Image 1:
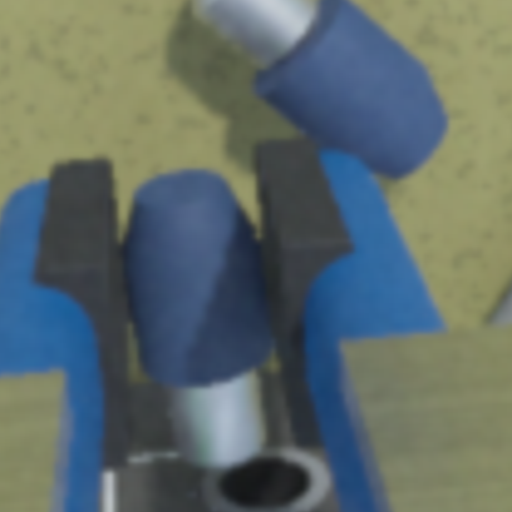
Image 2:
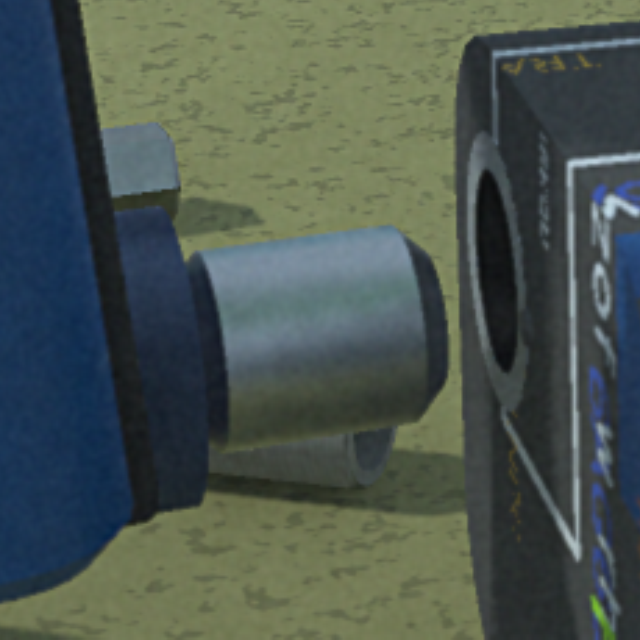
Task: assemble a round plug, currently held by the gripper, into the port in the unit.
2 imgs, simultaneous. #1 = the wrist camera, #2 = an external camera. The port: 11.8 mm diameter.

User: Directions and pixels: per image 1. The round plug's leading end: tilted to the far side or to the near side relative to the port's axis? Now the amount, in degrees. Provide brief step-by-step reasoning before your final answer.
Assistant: Leading end at [223, 452]
30 mm back along its center line: [186, 229]
If it were straight, that would be at [201, 228]
The difference has a component of 0.6 px to the far side
At about 3.55 px/mm, that's 0.6 / 3.55 = 0.2 mm
Its rear end leans asin(0.2 / 30) = 0° that way
Final answer: 0°
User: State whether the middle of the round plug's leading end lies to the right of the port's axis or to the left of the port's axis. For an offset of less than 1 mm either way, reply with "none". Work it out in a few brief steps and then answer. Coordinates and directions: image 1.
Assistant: Leading end at [223, 452], port at [265, 483]
Gap along the axis ≈ 4.7 mm
Pushed straight in, it lands at [226, 484]
Its miss has a component of 38.9 px left
Scale that way ≈ 8.05 px/mm
Offset = 38.9 / 8.05 = 4.8 mm
Final answer: left
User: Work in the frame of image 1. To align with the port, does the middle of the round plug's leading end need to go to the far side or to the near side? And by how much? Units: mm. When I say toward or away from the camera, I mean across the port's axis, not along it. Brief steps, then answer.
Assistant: Image 1: leading end at [223, 452], port at [265, 483]
Image 2: leading end at [431, 319], port at [496, 271]
Let g be the gap along the axis, d the offset away from image 1's camera, and s the offset to the right in image 1
s ≈ -4.8 mm
In image 1 it looks 4.1 mm out along the axis: 0.84 g + 0.54 d + 0.01 s = 4.1
In image 2 it looks 2.3 mm across the axis (down is positive): 0.92 d - 0.39 s = 2.3
Solving: g = 4.6 mm, d = 0.5 mm
Final answer: near side, 0.5 mm
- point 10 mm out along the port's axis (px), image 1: [259, 412]
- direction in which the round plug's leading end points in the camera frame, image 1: [0.14, 0.90, 0.41]
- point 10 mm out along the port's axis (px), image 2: [320, 290]
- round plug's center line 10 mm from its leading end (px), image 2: [251, 345]
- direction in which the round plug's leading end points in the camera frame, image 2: [0.92, -0.11, 0.39]
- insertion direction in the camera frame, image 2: [0.94, -0.08, 0.34]
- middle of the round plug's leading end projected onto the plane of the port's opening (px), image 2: [515, 309]
